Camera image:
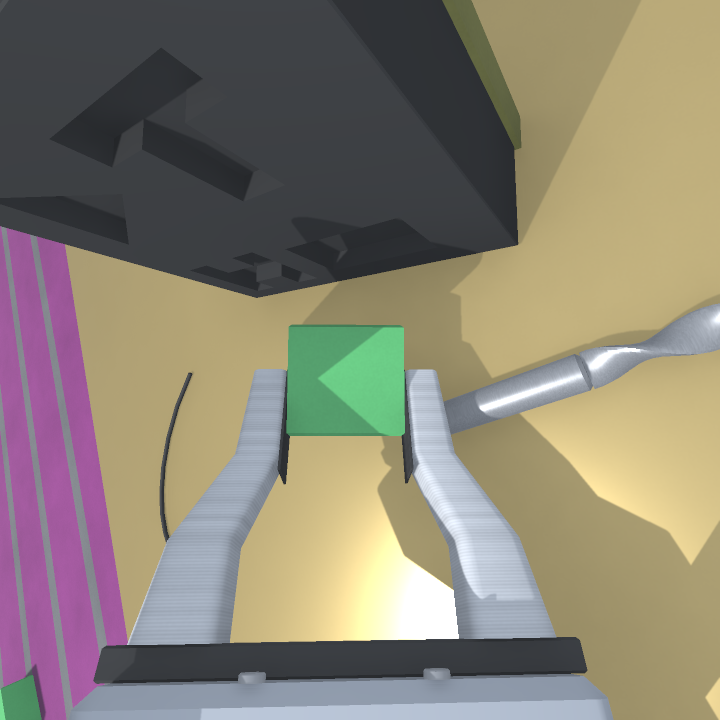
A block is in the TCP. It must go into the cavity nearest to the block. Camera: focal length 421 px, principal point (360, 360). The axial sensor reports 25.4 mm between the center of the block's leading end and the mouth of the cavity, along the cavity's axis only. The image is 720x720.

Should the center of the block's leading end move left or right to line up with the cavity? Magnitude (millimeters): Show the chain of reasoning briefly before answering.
Leading end at (346, 329), cavity at (360, 248)
Gap along the axis ≈ 25.4 mm
Pushed straight in, it lands at (346, 248)
Its miss has a component of 14.3 px left
Scale that way ≈ 3.24 px/mm
Offset = 14.3 / 3.24 = 4.4 mm
=> right, 4.4 mm
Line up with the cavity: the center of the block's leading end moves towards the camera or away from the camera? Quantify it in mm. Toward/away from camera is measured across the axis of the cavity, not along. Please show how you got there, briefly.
Leading end at (346, 329), cavity at (360, 248)
Gap along the axis ≈ 25.4 mm
Pushed straight in, it lands at (346, 248)
Its miss has a component of 0.3 px away from the camera
Scale that way ≈ 1.2 px/mm
Offset = 0.3 / 1.2 = 0.2 mm
=> towards, 0.2 mm
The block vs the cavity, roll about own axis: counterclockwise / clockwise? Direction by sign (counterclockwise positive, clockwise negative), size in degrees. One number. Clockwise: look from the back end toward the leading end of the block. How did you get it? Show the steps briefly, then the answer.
Across its leading end, its midline runs from (295, 329) to (397, 329)
Matched to the cavity, that would run from (307, 334) to (390, 324)
So it's rolled about 35° clockwise
=> -35
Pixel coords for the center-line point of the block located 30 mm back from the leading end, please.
(346, 429)
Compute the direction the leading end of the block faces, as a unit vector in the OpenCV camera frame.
[0.00, -0.99, 0.11]
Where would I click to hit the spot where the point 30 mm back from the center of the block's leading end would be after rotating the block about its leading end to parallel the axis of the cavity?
(346, 429)
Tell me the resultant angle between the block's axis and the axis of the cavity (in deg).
0°
